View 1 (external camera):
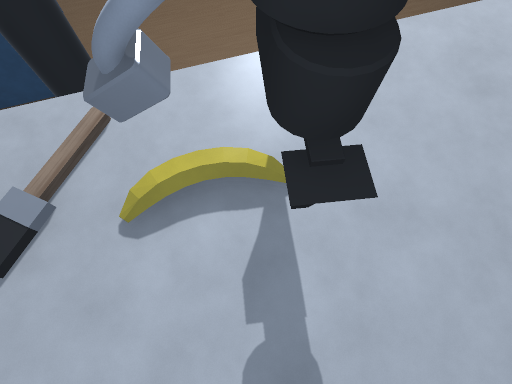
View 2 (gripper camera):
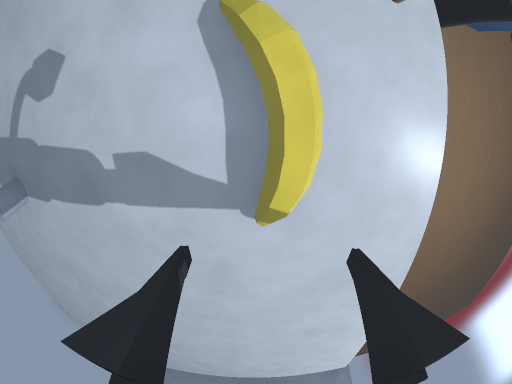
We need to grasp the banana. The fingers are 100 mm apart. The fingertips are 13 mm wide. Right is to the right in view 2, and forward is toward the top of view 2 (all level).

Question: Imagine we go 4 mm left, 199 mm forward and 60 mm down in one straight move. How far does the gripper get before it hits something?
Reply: About 171 mm
